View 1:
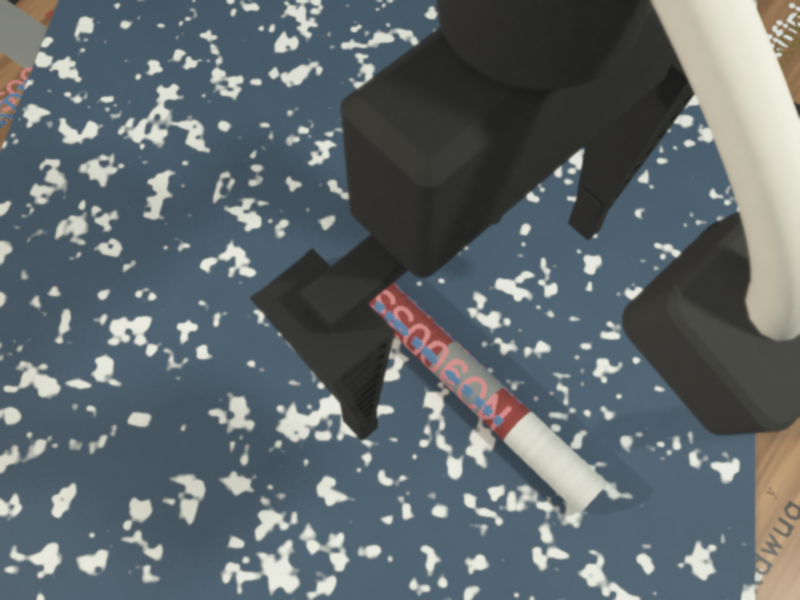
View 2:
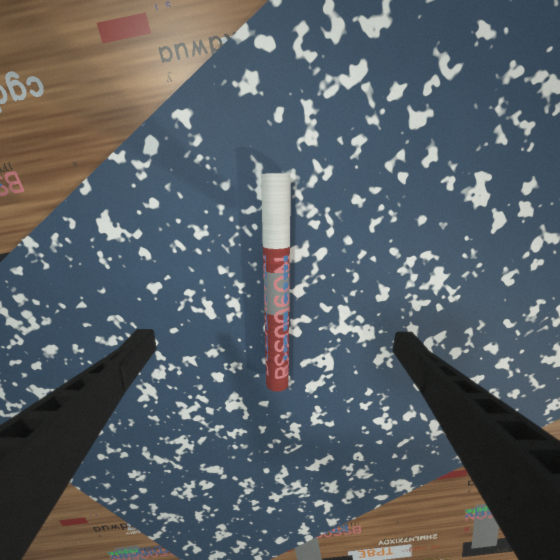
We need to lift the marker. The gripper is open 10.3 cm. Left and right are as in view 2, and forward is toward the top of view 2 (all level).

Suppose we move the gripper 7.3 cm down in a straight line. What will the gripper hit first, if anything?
The table
